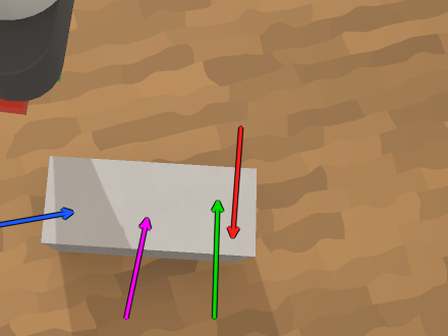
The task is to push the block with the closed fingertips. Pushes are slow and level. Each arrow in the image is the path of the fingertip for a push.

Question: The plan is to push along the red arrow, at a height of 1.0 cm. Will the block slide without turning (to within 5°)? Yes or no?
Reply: No
